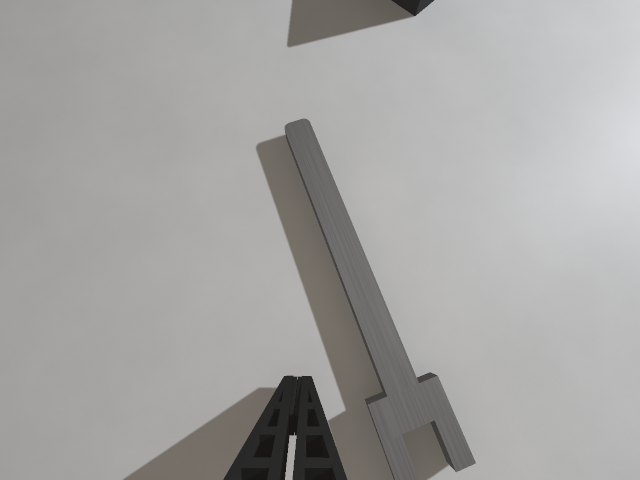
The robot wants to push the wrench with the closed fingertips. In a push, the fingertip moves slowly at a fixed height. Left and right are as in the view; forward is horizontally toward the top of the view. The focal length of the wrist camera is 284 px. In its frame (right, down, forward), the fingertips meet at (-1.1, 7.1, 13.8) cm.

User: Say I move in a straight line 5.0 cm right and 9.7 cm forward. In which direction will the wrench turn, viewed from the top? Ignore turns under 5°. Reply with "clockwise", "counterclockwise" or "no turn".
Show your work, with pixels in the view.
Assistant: The push goes from (298, 385) to (386, 201).
In the view, it goes mostly up.
The center of mass is at (360, 287).
The push's line passes left of the center of mass.
Pushing up, left of the center of mass, turns it clockwise.
Answer: clockwise
